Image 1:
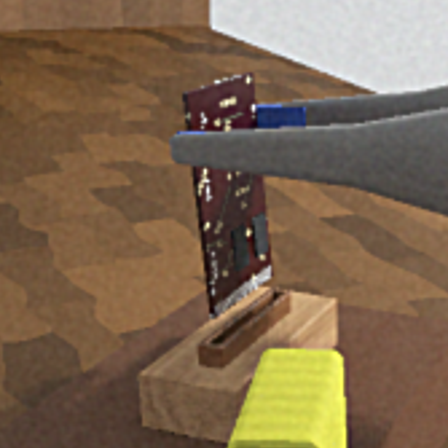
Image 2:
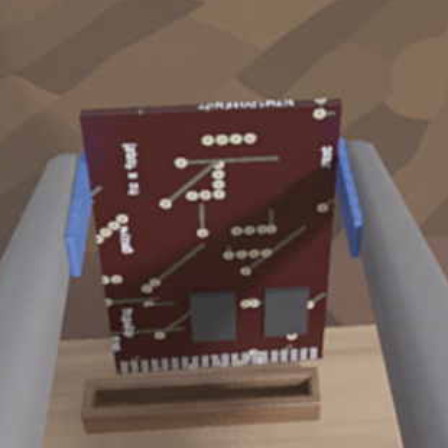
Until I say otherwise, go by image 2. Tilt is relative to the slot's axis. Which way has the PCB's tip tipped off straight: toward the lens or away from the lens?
Toward the lens, by 5°.

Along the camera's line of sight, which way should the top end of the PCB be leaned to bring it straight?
Toward the camera

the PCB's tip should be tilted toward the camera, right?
no

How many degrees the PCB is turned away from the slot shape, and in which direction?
2° counterclockwise

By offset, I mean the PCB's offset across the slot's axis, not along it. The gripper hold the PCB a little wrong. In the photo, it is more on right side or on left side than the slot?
Right side

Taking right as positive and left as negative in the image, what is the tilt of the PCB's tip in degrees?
-2°

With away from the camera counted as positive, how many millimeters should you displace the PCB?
-3 mm
